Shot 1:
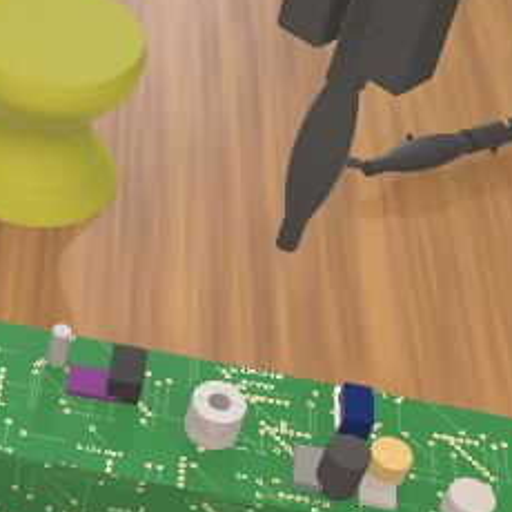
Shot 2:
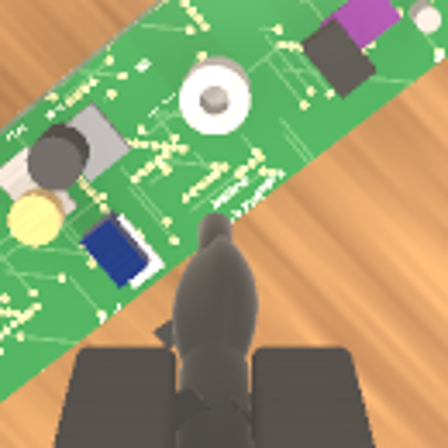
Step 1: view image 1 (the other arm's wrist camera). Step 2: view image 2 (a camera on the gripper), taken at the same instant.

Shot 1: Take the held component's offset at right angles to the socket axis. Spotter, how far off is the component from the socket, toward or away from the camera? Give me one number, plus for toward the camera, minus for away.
-7.4 mm
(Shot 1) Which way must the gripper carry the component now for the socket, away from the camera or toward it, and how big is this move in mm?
Toward the camera, 7.4 mm.
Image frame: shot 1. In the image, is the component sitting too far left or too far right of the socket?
Right
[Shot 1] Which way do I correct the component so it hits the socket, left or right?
left
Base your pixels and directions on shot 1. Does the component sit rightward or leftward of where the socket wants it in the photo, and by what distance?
Rightward, 2.3 mm
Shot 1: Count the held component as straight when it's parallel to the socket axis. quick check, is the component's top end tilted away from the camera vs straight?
yes
